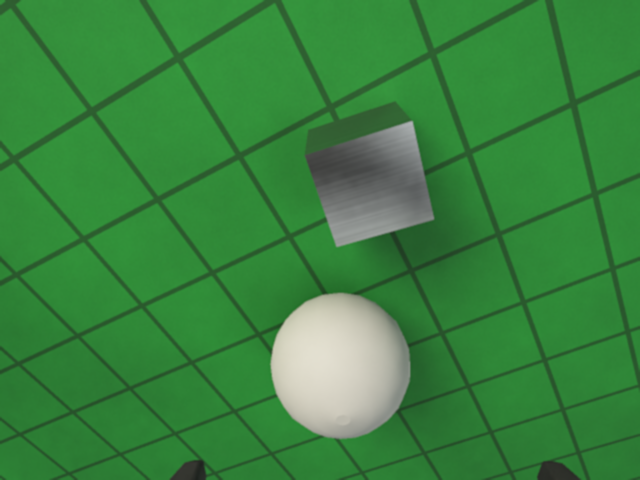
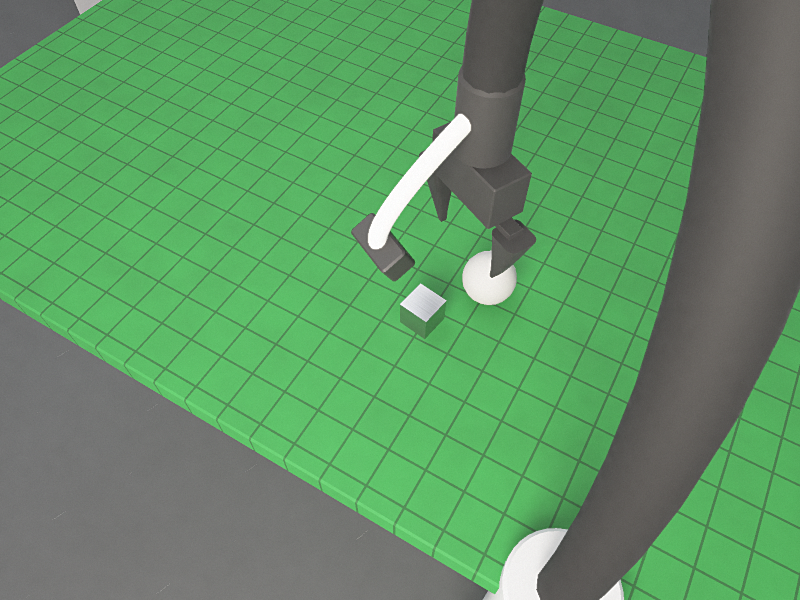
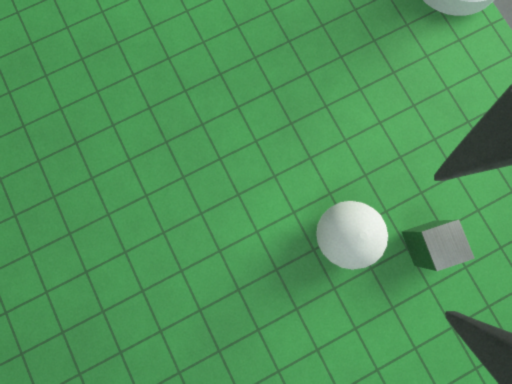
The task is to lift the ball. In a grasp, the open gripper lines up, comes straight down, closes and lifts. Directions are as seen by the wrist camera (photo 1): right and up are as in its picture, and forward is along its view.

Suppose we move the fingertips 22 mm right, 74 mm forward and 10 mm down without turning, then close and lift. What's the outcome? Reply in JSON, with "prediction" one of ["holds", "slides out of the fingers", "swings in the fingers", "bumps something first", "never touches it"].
{"prediction": "bumps something first"}

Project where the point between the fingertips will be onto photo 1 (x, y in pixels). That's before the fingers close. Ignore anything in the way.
[405, 392]

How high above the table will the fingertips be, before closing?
30 mm

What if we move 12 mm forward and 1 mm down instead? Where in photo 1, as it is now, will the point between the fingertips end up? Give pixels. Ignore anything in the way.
[365, 447]

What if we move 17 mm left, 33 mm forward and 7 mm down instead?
[300, 430]

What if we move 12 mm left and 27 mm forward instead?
[317, 416]

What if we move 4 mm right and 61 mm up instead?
[390, 184]

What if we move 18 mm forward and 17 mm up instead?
[364, 366]

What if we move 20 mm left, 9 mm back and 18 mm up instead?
[275, 400]

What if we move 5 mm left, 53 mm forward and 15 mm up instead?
[337, 342]
